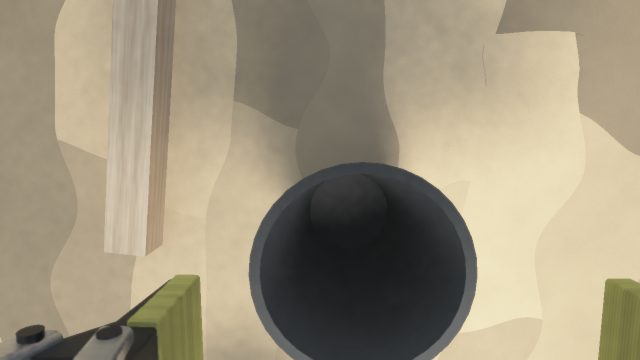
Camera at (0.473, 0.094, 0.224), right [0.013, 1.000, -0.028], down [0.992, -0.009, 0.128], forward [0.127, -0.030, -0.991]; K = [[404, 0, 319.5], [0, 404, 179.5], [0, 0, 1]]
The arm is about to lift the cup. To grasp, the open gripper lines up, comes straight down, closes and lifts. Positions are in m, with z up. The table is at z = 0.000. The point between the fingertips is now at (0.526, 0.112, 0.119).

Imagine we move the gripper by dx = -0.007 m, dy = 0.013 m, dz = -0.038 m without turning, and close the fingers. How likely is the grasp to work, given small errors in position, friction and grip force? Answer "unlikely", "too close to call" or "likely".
unlikely
